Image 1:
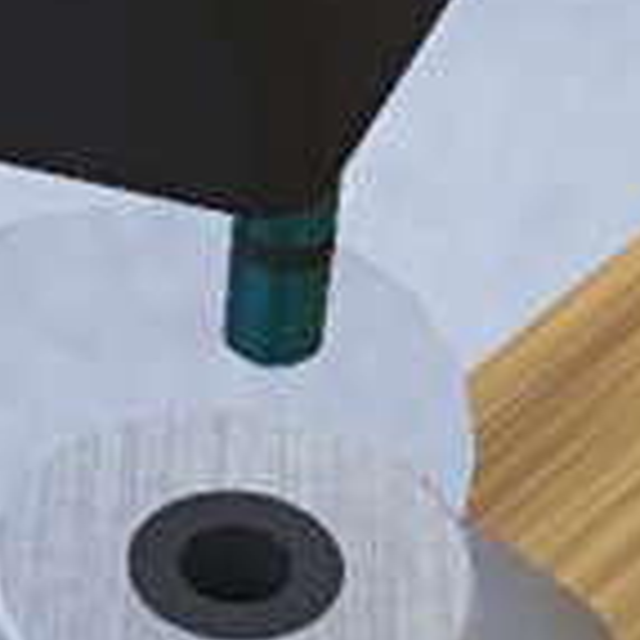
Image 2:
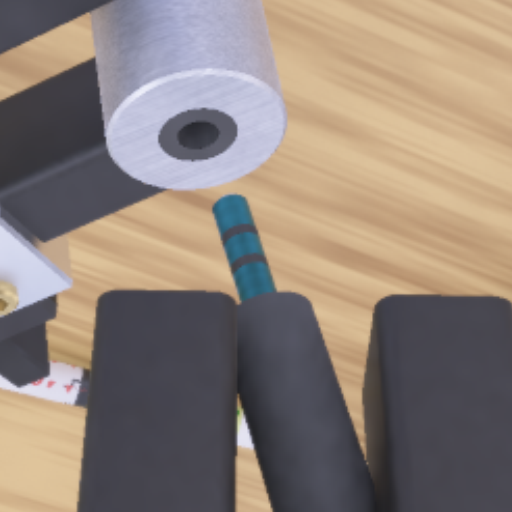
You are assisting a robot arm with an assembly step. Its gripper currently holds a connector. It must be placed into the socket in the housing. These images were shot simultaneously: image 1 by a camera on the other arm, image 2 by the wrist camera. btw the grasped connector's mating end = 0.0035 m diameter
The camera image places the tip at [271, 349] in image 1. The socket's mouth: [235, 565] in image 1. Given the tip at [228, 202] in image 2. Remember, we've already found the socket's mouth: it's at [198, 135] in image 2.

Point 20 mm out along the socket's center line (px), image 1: [276, 102]
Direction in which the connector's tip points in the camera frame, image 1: [-0.07, 0.74, 0.66]
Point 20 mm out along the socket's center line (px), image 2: [227, 302]
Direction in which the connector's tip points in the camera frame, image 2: [-0.25, -0.78, 0.58]
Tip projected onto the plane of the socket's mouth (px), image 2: [215, 132]
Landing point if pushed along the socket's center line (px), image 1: [254, 535]
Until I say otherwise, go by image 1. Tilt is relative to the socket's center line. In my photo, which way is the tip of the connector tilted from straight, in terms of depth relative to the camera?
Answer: Toward the camera
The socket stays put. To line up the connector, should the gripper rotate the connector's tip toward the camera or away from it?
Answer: Rotate the tip 6° away from the camera.
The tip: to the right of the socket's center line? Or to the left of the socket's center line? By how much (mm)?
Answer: Right, 1 mm
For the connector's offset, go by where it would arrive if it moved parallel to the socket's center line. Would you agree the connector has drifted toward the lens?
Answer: No
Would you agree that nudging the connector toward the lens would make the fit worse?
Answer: No
